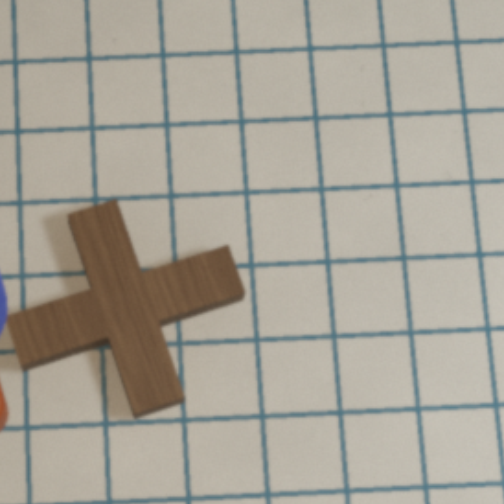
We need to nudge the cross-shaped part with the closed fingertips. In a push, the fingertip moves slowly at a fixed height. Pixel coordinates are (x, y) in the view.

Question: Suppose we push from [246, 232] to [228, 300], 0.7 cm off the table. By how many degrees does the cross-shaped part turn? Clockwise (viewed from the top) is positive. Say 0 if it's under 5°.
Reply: 17
